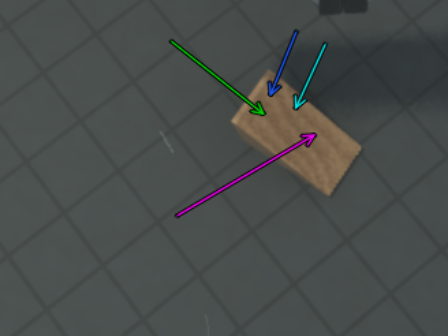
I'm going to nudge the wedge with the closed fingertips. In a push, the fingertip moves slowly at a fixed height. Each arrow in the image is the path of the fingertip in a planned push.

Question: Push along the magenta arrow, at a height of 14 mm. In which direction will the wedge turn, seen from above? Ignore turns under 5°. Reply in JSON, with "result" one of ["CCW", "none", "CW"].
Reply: {"result": "CCW"}
